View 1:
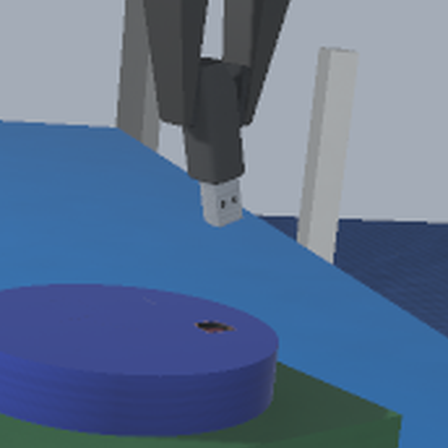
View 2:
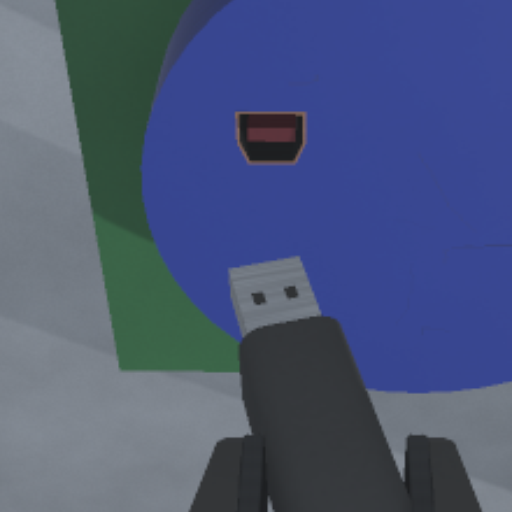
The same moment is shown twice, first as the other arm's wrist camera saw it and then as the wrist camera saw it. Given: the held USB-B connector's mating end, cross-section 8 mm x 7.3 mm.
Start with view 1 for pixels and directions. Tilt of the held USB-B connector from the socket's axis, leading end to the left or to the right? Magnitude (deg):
Right, 11°

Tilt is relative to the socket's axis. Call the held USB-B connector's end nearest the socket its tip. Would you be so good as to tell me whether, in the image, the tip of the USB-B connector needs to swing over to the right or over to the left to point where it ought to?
It needs to swing 11° over to the left.

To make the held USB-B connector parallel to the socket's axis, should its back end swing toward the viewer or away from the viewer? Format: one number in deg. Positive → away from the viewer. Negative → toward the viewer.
+11

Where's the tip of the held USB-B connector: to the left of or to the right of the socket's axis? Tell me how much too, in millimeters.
Left, 0.6 mm
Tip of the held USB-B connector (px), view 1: (221,220)
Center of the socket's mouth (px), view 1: (213,326)
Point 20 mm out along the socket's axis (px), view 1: (221,251)
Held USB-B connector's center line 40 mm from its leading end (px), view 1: (204,65)
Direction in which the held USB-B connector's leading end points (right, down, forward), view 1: [0.10, 0.89, 0.44]
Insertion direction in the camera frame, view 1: [-0.10, 0.96, 0.27]
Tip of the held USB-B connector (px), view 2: (265,285)
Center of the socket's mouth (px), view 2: (271,138)
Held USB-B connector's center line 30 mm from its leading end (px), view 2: (336,501)
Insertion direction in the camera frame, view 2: [0.00, -0.64, 0.77]
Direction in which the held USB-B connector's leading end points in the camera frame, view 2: [-0.27, -0.62, 0.74]
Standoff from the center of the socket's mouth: 28.2 mm
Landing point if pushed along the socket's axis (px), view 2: (275,139)
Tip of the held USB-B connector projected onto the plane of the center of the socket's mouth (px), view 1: (211,326)
